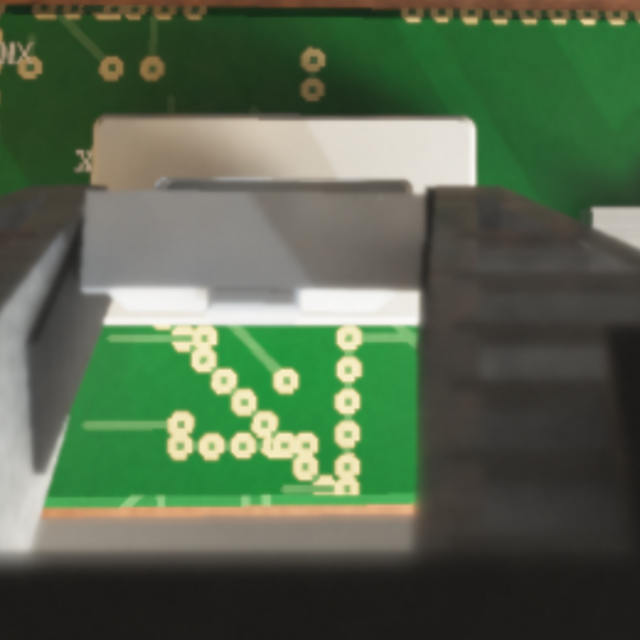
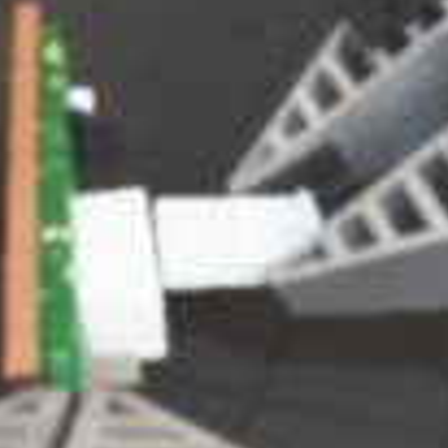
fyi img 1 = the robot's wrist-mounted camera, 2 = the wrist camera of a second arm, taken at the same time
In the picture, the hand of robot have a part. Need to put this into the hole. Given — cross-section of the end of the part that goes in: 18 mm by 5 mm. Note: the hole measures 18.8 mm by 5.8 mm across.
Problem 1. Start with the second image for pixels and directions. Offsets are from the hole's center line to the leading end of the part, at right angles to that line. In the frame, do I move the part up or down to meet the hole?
down
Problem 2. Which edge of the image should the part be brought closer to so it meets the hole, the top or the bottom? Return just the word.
bottom
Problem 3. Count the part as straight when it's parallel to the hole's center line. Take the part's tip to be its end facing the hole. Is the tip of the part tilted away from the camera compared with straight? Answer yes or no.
no
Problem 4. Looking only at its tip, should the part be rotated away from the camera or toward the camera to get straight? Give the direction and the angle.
Away from the camera, 2°
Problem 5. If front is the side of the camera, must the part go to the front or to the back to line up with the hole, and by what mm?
To the back, 0.8 mm.
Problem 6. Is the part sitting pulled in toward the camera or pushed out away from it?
Pulled in toward the camera, 0.8 mm.
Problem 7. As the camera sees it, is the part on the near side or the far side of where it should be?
the near side
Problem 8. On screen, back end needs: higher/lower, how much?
Higher, 5°
